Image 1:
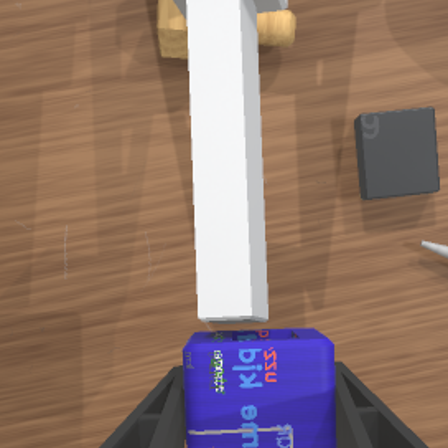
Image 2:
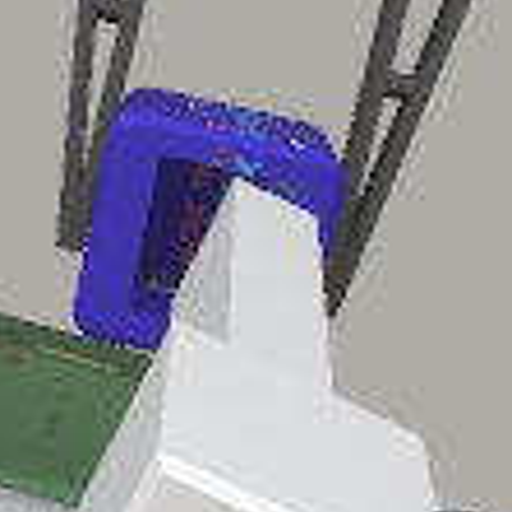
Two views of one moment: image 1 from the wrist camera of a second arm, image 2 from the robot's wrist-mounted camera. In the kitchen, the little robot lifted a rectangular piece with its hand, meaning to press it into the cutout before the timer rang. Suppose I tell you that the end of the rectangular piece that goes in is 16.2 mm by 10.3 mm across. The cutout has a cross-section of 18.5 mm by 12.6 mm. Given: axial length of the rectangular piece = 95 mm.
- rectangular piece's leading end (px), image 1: x=235, y=321
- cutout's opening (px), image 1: x=263, y=334
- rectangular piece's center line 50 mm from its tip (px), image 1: x=225, y=71
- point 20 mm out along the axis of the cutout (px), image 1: x=260, y=233
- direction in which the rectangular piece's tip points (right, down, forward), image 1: [0.04, 1.00, -0.03]
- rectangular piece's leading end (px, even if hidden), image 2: x=244, y=257
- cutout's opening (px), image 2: x=196, y=244
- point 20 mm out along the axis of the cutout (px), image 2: x=195, y=276
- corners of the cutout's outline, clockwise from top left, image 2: x=160, y=154, x=267, y=178, x=232, y=332, x=127, y=309
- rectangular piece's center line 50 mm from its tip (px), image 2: x=239, y=417
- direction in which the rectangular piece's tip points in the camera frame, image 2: [-0.01, -0.36, 0.93]
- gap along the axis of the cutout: 2.8 mm
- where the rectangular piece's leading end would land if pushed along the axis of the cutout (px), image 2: x=244, y=252
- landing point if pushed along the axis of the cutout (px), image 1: x=235, y=335
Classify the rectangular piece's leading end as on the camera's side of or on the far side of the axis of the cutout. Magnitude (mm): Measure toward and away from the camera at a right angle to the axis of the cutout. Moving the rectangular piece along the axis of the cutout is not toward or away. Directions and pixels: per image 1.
camera's side, 0.4 mm
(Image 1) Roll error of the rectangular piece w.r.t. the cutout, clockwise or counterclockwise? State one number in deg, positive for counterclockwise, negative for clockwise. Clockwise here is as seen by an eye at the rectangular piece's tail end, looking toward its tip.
-14
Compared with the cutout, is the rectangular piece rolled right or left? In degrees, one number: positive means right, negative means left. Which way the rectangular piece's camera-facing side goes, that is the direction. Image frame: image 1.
-14
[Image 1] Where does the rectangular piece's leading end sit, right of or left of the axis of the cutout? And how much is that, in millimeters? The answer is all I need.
left, 5.6 mm
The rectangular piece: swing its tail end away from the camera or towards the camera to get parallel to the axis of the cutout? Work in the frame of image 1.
towards
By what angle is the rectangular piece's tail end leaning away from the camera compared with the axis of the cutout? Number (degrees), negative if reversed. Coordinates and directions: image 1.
7
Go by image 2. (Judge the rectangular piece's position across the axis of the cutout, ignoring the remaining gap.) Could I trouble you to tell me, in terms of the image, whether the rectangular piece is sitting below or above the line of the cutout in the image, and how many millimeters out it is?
Below, 1.0 mm
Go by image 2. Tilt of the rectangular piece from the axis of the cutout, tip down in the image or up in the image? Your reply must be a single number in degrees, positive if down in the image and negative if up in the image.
-7
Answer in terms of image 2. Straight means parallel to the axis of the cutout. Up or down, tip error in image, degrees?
Up 7°
